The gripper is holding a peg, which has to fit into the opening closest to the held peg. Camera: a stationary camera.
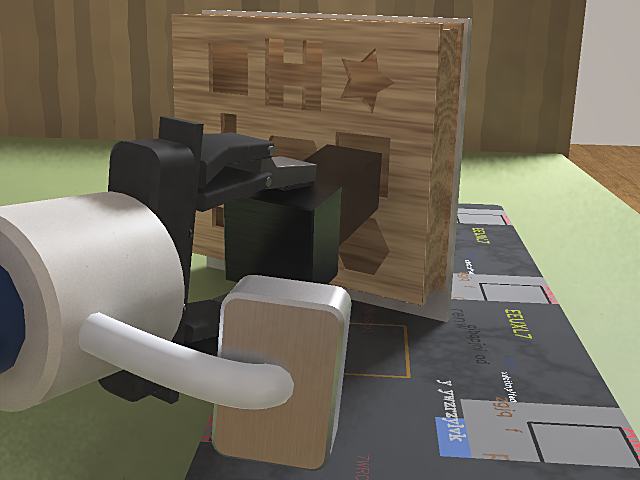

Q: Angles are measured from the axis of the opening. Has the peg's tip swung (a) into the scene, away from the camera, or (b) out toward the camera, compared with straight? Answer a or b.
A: a
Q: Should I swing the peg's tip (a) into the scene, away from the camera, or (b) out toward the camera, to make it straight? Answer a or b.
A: b
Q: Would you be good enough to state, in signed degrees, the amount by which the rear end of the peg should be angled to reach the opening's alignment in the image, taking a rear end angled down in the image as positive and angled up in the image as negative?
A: -10°
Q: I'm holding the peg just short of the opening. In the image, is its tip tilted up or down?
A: Up
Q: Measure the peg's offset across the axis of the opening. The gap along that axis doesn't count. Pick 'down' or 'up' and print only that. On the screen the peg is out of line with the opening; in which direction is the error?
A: down
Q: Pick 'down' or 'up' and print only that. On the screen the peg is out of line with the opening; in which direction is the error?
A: down
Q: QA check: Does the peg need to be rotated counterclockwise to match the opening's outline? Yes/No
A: Yes
